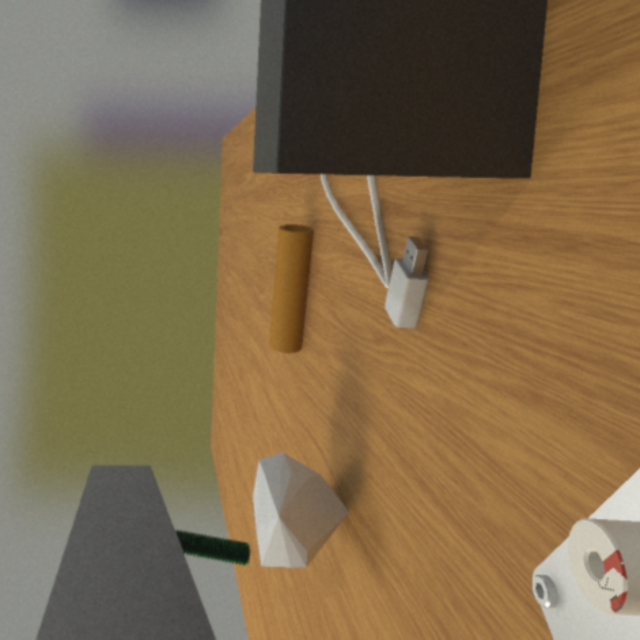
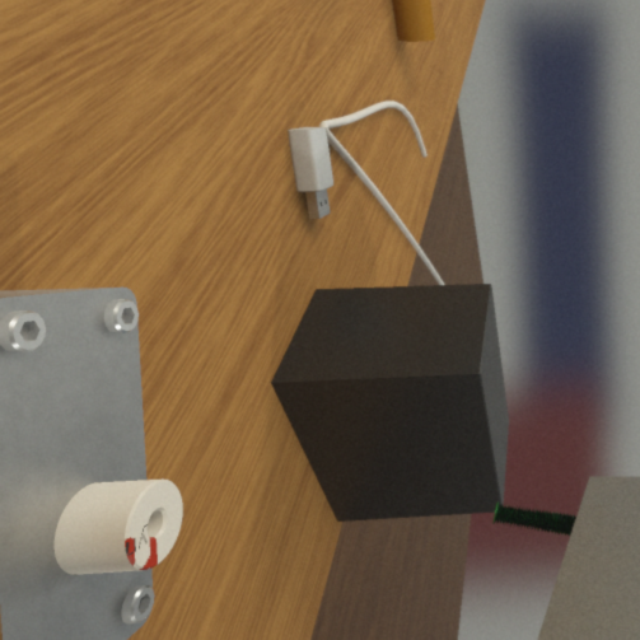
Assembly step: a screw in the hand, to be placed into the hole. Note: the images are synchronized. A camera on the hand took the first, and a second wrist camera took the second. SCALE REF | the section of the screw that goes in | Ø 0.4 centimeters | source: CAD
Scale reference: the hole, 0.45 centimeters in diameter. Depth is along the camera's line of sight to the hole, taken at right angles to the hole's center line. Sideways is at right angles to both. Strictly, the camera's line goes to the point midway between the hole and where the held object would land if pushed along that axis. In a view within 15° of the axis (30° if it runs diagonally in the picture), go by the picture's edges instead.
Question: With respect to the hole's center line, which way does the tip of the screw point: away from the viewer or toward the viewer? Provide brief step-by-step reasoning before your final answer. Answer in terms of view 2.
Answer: If it were straight, the screw would be seen about 83° from end-on
It's seen about 90° from end-on
Its tail end leans 90 - 83 = 7° away from the viewer, so its tip points toward the viewer
=> Toward
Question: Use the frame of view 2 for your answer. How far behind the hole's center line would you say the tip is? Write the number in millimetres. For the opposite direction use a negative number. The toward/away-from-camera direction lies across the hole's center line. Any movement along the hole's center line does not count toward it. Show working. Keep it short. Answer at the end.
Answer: View 2: tip at (494, 513), hole at (157, 523)
View 1: tip at (246, 554), hole at (593, 564)
Let g be the gap along the axis, d the offset away from view 2's camera, and s the offset downward in view 2
s ≈ 1.6 mm
In view 2 it looks 50.5 mm out along the axis: 0.85 g + 0.52 d = 50.5
In view 1 it looks 1.9 mm across the axis (down is positive): -1.0 d = 1.9
Solving: g = 60.6 mm, d = -1.9 mm
=> -1.9
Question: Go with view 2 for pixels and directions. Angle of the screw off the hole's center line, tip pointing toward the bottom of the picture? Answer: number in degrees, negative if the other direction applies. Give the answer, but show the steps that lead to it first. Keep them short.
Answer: Tip at (494, 513)
10 mm back along its center line: (548, 521)
If it were straight, that would be at (549, 509)
The difference has a component of 11.8 px toward the bottom of the picture
At about 5.83 px/mm, that's 11.8 / 5.83 = 2.0 mm
Its tail end leans asin(2.0 / 10) = 12° that way, so its tip points toward the top of the picture
=> -12
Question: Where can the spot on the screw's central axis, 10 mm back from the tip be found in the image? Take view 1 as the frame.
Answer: (192, 544)
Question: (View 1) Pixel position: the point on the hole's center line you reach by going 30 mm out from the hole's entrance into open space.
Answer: (417, 553)
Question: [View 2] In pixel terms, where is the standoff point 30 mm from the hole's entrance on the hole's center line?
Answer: (329, 513)
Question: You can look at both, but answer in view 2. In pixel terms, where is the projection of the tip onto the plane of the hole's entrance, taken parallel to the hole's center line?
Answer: (148, 533)
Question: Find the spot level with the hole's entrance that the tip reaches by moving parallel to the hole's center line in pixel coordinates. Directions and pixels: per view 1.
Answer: (602, 577)
